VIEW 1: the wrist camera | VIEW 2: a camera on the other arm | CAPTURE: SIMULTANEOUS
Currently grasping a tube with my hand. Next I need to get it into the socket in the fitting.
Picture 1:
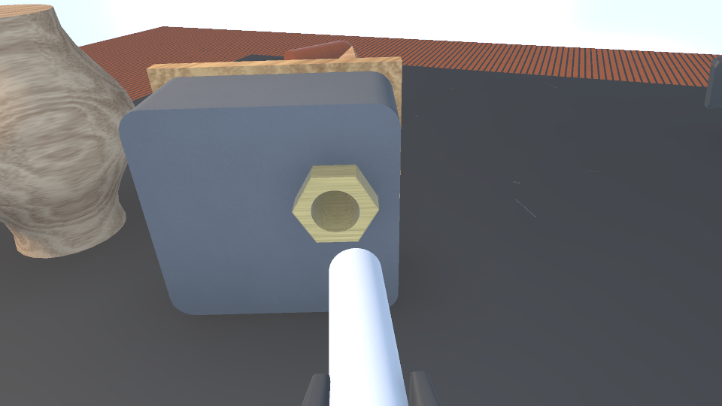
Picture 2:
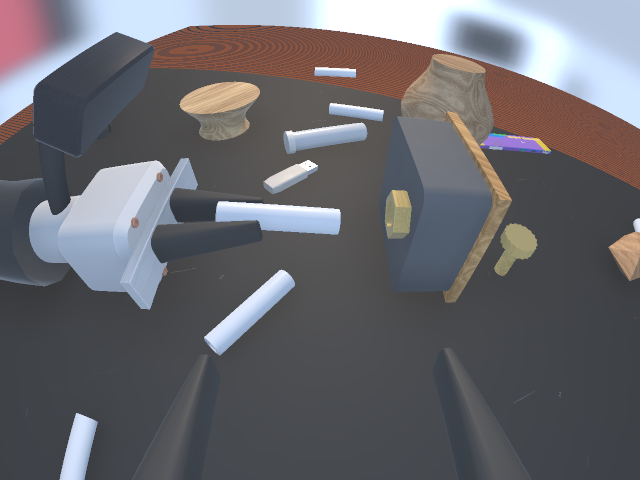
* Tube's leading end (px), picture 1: [355, 271]
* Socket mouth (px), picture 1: [335, 211]
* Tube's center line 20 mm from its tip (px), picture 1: [360, 324]
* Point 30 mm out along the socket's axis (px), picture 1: [329, 279]
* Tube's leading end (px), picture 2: [337, 221]
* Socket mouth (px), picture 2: [389, 214]
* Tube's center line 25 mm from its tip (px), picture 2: [286, 218]
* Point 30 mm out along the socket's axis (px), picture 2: [330, 212]
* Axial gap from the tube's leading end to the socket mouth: 0.0264 m
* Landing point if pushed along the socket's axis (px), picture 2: [390, 223]
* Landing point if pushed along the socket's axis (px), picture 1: [355, 213]
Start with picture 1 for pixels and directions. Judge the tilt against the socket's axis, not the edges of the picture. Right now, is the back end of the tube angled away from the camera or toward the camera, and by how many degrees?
Toward the camera, 7 degrees
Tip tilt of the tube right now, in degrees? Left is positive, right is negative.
+3°
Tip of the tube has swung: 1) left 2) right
1
